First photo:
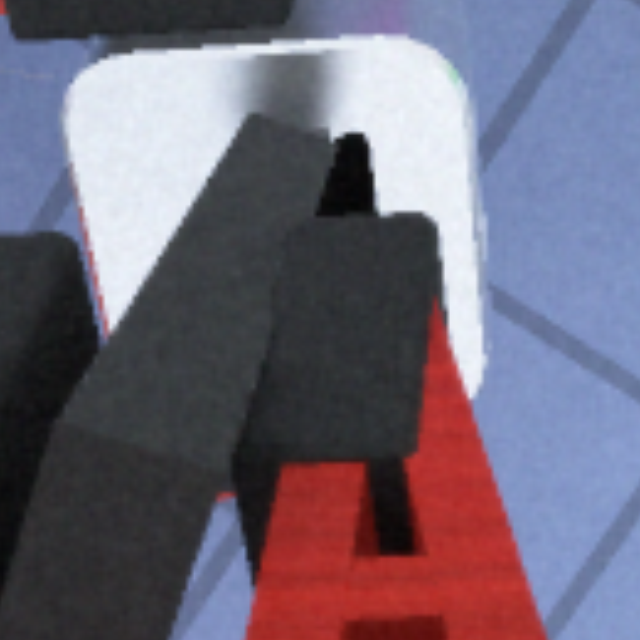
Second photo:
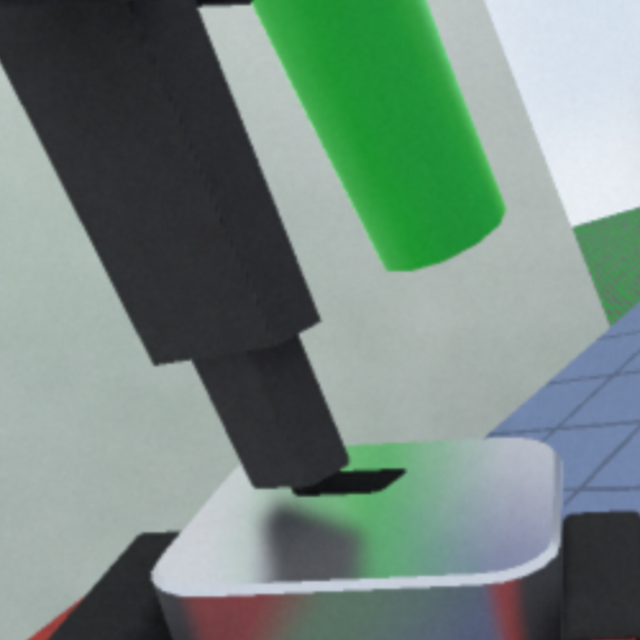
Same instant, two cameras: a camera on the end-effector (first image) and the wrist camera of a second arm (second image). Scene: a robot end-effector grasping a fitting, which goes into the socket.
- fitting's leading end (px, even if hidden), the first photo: [280, 184]
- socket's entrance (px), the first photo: [338, 204]
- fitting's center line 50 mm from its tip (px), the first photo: [165, 440]
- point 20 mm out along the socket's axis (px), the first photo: [322, 335]
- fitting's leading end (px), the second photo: [296, 477]
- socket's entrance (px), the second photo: [343, 482]
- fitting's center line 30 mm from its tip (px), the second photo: [139, 128]
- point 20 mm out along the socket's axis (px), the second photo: [301, 272]
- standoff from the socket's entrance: 2.4 mm
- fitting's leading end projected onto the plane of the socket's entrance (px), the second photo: [301, 500]
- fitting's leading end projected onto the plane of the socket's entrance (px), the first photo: [283, 170]

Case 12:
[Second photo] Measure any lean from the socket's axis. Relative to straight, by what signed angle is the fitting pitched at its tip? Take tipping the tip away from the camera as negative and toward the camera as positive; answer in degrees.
+4°

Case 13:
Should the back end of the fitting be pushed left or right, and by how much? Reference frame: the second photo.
Right, 11°

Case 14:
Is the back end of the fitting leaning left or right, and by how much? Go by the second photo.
Left, 11°

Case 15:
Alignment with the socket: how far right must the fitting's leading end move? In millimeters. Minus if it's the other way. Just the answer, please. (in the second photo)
4.3

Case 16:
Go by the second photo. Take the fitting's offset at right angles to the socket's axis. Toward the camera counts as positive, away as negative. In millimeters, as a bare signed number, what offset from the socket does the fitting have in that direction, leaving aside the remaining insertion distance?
2.6

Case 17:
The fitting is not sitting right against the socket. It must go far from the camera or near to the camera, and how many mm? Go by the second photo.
Far from the camera, by 2.6 mm.

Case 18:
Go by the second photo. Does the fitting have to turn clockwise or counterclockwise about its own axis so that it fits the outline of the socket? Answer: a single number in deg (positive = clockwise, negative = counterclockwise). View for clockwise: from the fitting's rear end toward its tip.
-24

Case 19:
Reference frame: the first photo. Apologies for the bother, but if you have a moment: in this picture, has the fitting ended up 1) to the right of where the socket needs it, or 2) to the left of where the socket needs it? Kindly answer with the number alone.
2

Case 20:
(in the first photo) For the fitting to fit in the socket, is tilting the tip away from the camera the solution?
No

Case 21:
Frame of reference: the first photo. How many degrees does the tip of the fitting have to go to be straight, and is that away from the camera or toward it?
11°, toward the camera
